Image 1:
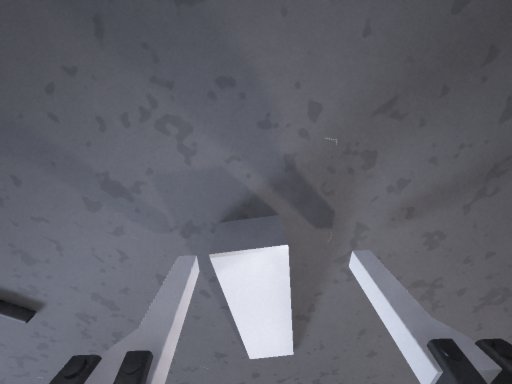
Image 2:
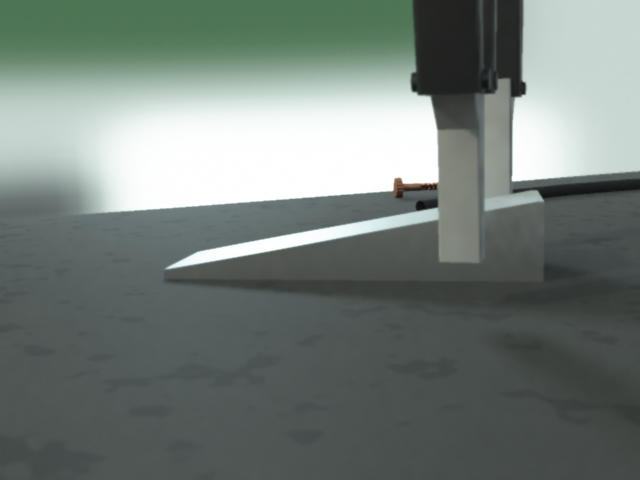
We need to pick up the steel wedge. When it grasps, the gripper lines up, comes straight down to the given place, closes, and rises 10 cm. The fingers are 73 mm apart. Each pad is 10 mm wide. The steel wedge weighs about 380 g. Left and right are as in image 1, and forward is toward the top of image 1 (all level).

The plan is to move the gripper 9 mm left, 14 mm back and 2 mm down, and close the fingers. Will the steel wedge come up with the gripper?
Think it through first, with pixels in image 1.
Open fingertips: [183, 282] and [325, 277]
Their height above the table: 11 mm
Way in: clear.
The fingers overlap it by 9 mm from their tips.
Width at the pads: 32 mm
Once gripped, the pads press on it about 5° from head-on.
Weight: about 380 g
Center of mass: [259, 292], 13 mm horizontally from the middle of where it's gripped
The pads can hold that.
Answer: Yes.
